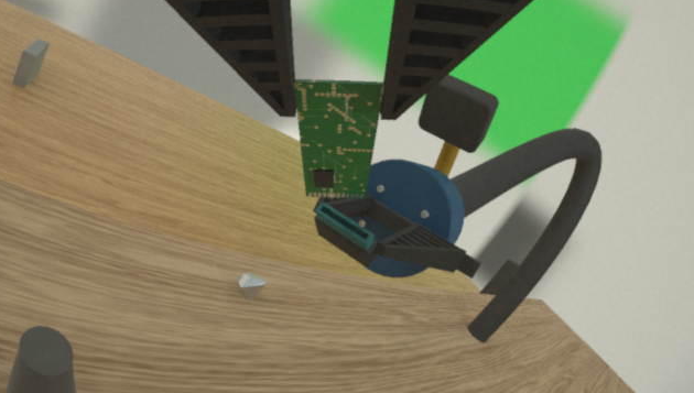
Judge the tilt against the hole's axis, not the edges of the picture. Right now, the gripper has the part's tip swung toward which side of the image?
Left

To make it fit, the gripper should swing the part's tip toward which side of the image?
Right

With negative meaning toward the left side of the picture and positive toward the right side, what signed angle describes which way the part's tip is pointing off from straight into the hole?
-5°

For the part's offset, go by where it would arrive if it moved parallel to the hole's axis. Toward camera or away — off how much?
5.1 mm away from the camera.

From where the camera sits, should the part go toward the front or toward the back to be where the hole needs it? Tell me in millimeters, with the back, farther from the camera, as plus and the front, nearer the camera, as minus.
-5.1 mm

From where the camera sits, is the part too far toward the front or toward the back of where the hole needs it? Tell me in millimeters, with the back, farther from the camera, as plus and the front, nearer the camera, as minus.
+5.1 mm

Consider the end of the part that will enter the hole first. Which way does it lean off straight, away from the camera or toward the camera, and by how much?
Away from the camera, 5°

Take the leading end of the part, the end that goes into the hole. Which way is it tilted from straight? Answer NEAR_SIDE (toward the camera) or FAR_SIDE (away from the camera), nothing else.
FAR_SIDE

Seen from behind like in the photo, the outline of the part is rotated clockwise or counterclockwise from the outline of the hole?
counterclockwise

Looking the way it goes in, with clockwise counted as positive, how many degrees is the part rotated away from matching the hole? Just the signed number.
-37

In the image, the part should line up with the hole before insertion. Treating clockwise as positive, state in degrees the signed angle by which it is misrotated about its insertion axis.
-37°

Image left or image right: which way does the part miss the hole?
Image left
